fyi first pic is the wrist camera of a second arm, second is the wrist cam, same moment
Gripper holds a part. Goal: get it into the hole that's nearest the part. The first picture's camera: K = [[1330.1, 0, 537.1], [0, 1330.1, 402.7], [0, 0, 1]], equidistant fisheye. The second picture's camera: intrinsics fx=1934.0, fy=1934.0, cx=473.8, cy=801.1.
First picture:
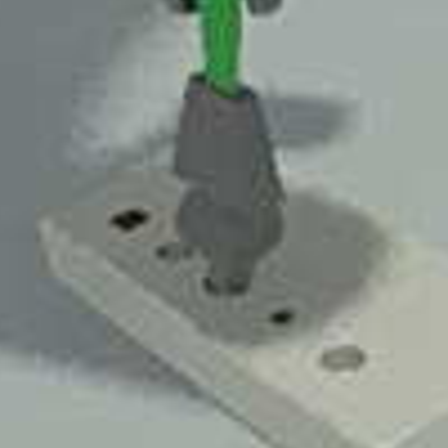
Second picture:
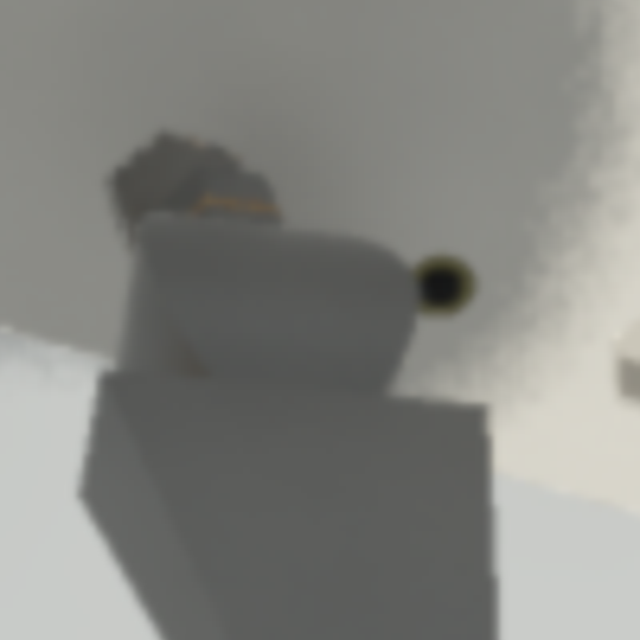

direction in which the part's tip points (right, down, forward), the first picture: [-0.11, 0.70, 0.71]
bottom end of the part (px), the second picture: (218, 222)
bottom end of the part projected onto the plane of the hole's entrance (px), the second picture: (218, 216)
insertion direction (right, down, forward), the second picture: [-0.11, -0.71, 0.69]
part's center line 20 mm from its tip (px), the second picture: (267, 386)
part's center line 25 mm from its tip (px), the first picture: (227, 192)
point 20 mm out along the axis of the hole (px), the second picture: (183, 356)
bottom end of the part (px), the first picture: (232, 283)
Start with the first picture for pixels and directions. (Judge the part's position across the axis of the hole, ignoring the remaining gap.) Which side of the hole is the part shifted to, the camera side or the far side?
The camera side, 2 mm.
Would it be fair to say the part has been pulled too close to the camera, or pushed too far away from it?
pulled
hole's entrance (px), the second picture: (182, 204)
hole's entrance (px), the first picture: (226, 281)
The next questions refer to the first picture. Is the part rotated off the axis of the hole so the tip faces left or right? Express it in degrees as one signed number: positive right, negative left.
-5
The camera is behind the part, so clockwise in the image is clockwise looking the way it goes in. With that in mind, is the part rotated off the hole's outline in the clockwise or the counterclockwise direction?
It's rotated off in the counterclockwise direction.
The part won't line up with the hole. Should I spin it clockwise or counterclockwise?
Spin it 7° clockwise.
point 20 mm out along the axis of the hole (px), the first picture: (213, 204)
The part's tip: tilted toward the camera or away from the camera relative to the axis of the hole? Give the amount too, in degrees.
away, 7°
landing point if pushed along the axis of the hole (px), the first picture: (233, 286)
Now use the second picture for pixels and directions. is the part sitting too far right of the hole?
yes
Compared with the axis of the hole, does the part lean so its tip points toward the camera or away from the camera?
toward
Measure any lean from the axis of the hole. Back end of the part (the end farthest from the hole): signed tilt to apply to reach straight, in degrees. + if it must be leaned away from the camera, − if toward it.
-3°
